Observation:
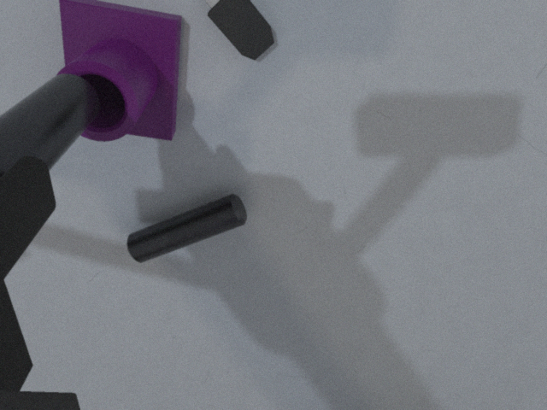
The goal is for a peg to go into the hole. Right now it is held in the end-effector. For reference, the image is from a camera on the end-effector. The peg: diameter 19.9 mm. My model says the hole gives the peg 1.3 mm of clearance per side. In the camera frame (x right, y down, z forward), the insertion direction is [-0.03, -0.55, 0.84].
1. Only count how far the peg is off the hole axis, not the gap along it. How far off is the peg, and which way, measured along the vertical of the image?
4.2 mm toward the top

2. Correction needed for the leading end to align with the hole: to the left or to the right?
Right

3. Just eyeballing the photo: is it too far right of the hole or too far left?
It's too far left.

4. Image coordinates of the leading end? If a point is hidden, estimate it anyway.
[74, 98]

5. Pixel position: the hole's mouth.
[95, 103]

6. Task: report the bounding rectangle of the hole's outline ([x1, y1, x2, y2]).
[65, 75, 124, 129]

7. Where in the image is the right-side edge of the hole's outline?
[123, 103]

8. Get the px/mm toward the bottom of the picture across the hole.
2.5

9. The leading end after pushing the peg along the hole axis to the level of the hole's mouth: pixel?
[80, 93]

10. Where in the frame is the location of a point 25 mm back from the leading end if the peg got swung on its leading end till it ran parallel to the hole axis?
[47, 123]
